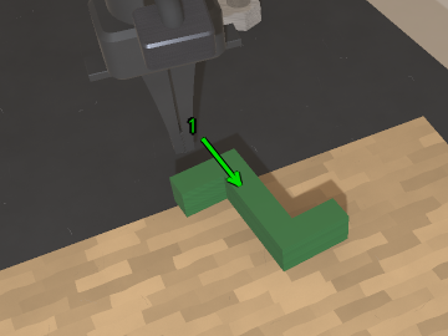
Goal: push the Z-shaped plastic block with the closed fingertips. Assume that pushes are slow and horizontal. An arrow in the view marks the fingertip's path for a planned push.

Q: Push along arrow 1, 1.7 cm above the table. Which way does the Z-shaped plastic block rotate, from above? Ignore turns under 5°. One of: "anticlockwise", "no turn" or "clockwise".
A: no turn
